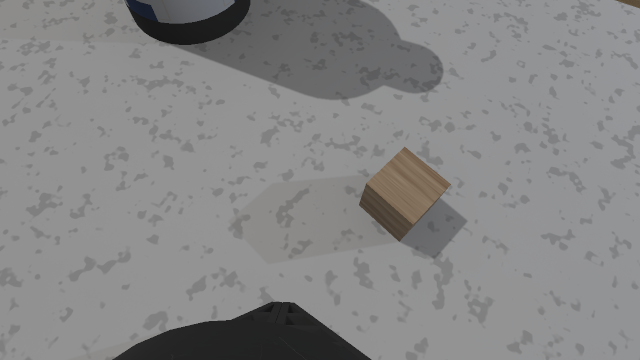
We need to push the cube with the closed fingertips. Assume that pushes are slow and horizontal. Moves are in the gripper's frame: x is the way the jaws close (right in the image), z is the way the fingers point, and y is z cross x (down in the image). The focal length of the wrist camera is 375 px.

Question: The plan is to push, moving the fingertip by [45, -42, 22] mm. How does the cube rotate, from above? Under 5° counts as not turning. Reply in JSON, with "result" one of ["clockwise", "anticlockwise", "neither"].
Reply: {"result": "neither"}

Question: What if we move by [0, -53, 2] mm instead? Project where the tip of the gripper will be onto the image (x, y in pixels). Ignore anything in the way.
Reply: [287, 169]

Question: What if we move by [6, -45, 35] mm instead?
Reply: [304, 186]

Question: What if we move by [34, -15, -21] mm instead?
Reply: [387, 298]
